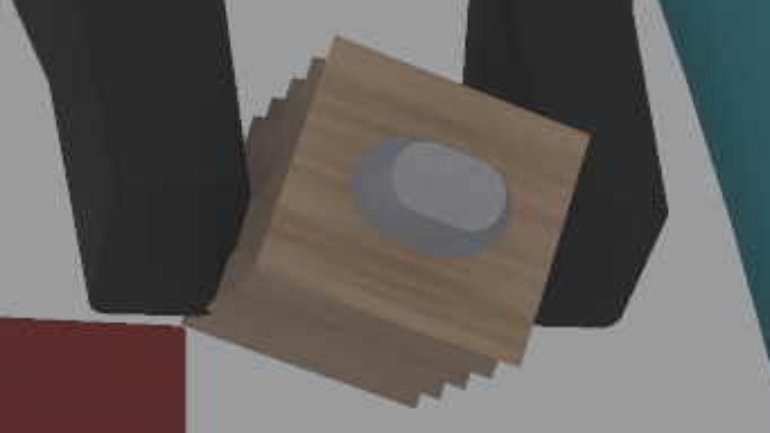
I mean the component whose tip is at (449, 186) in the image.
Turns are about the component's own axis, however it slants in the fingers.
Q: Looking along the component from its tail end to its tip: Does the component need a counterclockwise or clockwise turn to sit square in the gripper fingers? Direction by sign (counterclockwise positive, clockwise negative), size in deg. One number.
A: -18.2
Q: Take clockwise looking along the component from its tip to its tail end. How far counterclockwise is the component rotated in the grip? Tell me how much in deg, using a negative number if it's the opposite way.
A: -18.2
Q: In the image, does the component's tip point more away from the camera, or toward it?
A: Toward
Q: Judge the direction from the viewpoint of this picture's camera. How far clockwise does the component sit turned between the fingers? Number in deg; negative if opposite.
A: 18.2
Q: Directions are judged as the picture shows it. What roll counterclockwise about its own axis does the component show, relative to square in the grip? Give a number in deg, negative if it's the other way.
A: -18.2
